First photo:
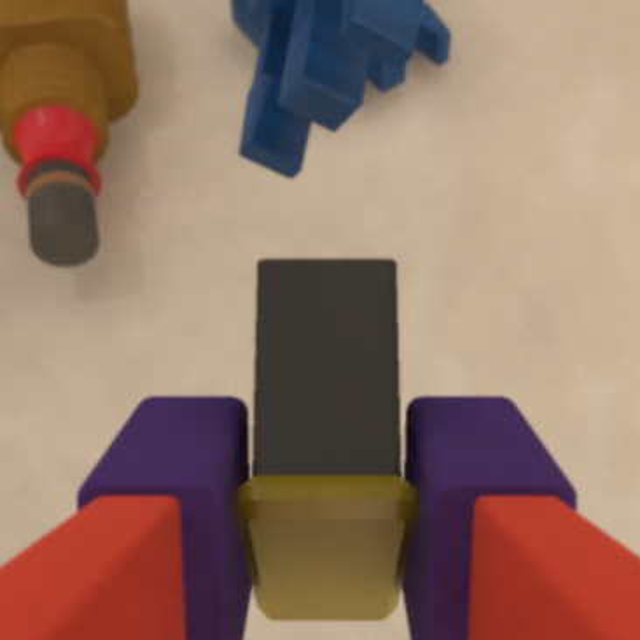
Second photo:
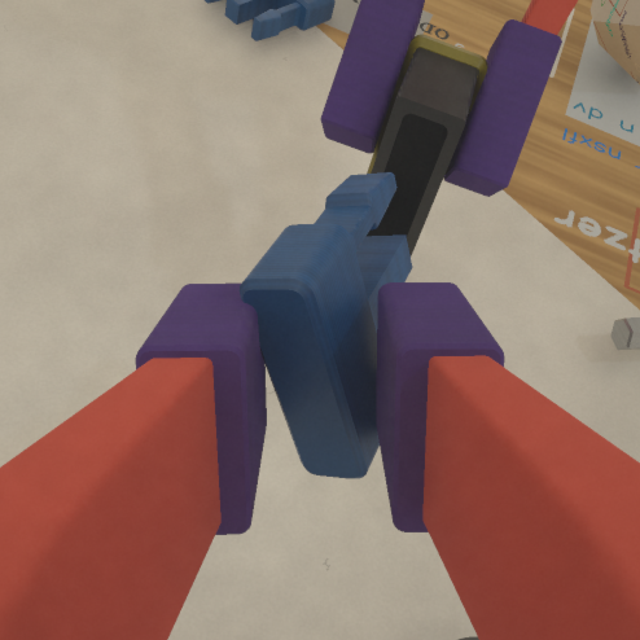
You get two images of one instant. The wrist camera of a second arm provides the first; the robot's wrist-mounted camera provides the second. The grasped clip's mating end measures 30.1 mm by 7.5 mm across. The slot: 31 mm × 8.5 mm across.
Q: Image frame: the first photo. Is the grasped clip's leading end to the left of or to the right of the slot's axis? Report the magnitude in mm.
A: left, 0.9 mm
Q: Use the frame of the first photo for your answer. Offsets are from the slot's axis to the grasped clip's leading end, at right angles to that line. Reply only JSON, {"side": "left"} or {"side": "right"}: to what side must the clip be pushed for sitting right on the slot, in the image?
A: {"side": "right"}
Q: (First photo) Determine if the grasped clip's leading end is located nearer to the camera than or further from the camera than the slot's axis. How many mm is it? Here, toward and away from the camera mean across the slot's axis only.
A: nearer, 5.6 mm
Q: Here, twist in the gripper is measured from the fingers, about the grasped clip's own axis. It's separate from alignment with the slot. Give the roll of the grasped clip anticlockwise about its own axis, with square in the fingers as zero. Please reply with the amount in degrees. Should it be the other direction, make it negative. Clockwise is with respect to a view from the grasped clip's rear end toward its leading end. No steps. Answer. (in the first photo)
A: 15.1
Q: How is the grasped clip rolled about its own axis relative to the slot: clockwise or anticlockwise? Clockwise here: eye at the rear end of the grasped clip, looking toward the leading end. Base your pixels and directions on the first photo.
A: anticlockwise
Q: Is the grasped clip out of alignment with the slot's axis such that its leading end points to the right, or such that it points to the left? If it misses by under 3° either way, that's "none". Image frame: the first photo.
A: left
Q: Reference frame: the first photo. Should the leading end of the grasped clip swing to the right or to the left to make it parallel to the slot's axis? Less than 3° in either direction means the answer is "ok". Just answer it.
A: right
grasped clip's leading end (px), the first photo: (319,108)
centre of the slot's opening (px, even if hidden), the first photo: (327,348)
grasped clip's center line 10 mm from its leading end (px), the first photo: (331,36)
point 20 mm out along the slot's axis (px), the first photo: (327,191)
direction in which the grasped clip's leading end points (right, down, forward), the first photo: [-0.14, 0.93, -0.33]
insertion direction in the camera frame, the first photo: [0.00, 0.94, -0.33]
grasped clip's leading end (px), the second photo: (388,250)
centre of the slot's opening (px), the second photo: (401,190)
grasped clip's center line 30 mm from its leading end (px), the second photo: (320,364)
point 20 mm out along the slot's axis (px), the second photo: (381,250)
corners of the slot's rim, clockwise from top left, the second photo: (405,111), (450,127), (397,259), (358,245)
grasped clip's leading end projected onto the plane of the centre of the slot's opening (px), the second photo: (414,167)
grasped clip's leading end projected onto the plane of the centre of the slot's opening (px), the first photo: (318,323)
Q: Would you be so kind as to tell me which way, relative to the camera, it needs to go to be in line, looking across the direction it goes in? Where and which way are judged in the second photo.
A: Away from the camera
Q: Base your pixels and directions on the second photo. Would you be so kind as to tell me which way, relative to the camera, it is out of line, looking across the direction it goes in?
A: Toward the camera
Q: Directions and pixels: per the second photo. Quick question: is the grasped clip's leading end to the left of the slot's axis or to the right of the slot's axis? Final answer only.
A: right
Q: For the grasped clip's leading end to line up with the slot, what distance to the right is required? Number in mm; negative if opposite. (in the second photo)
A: -1.1
